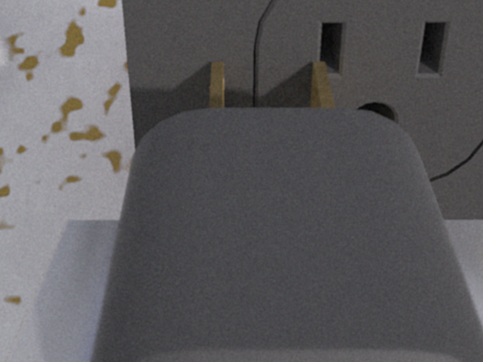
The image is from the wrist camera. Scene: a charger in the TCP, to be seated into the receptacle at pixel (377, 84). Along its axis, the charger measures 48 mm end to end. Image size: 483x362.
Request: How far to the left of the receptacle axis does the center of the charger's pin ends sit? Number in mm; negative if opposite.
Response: 14.8
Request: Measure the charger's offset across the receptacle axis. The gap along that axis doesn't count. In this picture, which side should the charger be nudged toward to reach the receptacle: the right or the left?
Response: It should be nudged toward the right.
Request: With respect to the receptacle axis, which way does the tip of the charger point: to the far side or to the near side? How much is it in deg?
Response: 0 degrees
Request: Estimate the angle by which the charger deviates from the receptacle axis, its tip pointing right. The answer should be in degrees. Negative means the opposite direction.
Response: 0
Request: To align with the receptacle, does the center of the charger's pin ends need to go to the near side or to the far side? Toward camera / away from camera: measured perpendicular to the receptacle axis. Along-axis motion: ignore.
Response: Near side
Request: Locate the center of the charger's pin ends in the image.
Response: [266, 114]
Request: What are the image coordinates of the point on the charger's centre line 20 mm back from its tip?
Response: [274, 223]
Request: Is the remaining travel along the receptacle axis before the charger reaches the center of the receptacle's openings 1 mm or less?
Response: Yes
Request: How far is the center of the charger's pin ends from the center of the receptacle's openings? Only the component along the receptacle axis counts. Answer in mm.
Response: 0.2 mm
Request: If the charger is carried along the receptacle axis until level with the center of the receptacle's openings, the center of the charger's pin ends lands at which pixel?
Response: [266, 113]
